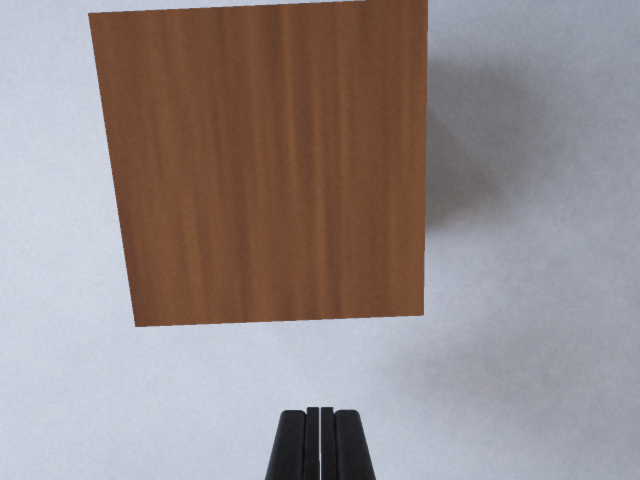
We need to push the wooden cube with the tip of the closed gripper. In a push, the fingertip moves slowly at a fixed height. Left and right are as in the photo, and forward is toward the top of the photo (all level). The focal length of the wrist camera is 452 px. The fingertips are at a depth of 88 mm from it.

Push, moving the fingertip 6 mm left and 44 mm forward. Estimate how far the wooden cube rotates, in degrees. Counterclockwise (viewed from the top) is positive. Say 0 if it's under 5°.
0

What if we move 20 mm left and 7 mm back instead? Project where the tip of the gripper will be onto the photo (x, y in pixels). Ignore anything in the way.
[217, 473]

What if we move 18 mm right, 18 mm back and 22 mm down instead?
[390, 447]
